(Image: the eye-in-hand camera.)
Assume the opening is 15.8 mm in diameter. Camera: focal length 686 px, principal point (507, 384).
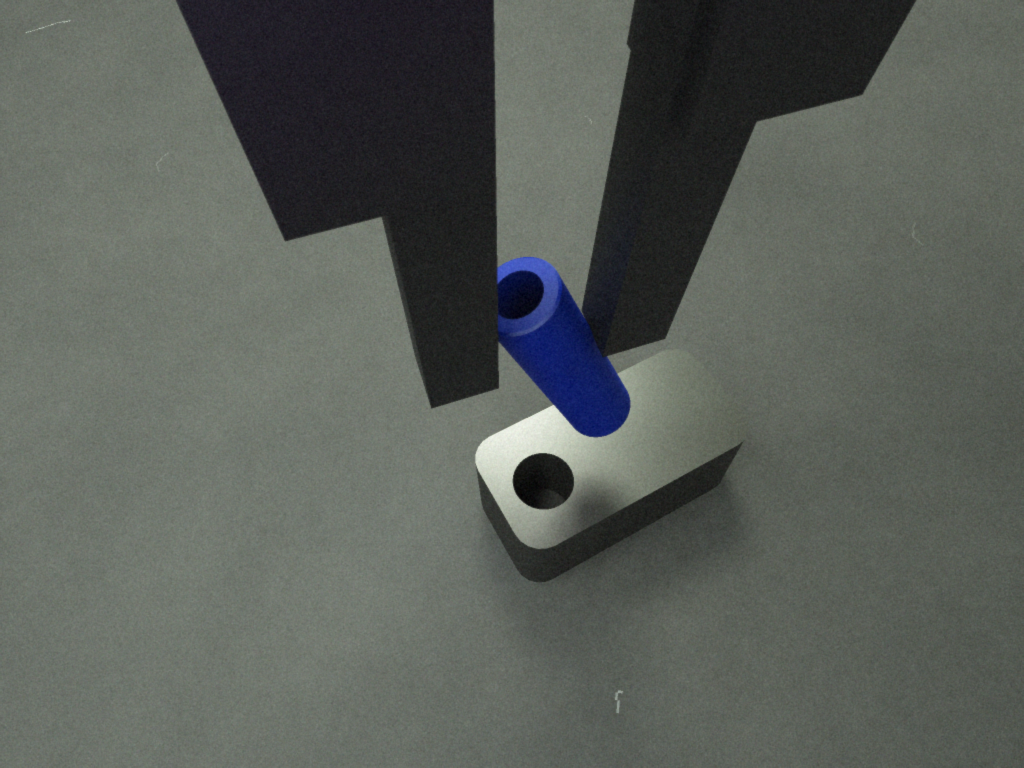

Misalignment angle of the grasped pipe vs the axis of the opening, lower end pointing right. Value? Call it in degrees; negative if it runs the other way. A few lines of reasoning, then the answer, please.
Lower end at (598, 406)
50 mm back along its center line: (523, 302)
If it were straight, that would be at (622, 258)
The difference has a component of 93.9 px left
At about 5.87 px/mm, that's 93.9 / 5.87 = 16.0 mm
Its back end leans asin(16.0 / 50) = 19° that way, so its lower end points right
=> 19

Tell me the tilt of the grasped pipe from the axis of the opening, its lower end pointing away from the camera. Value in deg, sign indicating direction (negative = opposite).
11

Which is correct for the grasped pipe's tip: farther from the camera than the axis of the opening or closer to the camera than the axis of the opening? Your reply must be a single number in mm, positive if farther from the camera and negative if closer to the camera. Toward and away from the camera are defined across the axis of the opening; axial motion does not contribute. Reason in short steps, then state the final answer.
Lower end at (598, 406), opening at (543, 480)
Gap along the axis ≈ 23.7 mm
Pushed straight in, it lands at (590, 452)
Its miss has a component of 33.8 px farther from the camera
Scale that way ≈ 3.5 px/mm
Offset = 33.8 / 3.5 = 9.7 mm
=> 9.7
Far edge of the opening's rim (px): (546, 453)
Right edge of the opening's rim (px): (574, 484)
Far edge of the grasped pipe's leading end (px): (599, 376)
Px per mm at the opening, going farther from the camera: 3.6
